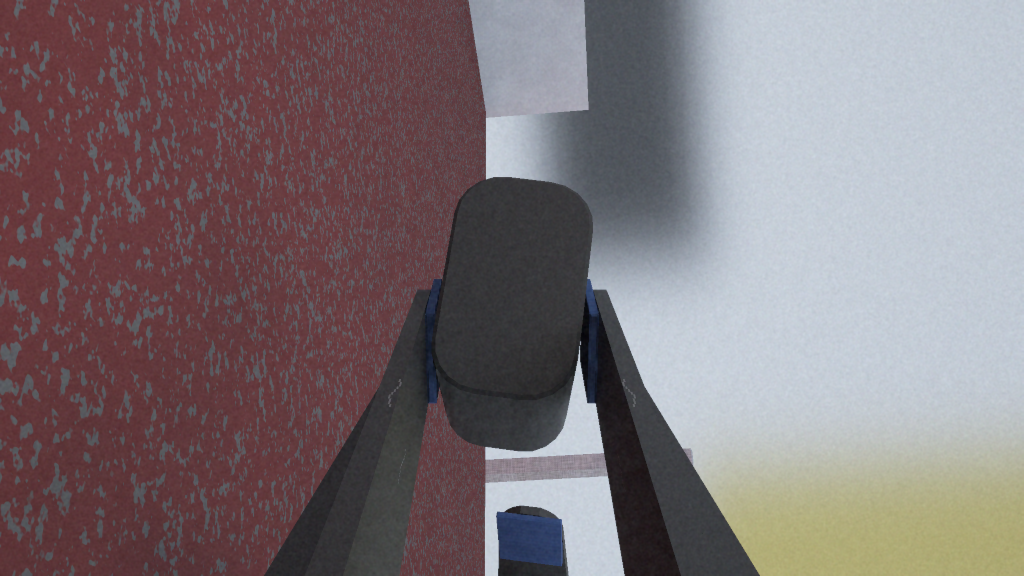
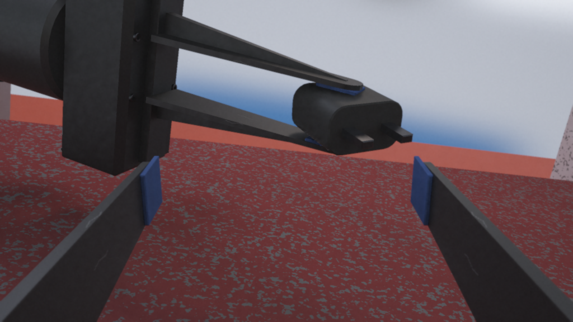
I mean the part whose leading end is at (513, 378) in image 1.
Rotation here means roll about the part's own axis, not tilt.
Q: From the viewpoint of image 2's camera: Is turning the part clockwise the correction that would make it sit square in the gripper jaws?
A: yes
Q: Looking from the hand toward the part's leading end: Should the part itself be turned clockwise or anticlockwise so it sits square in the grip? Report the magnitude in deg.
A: anticlockwise, 8°
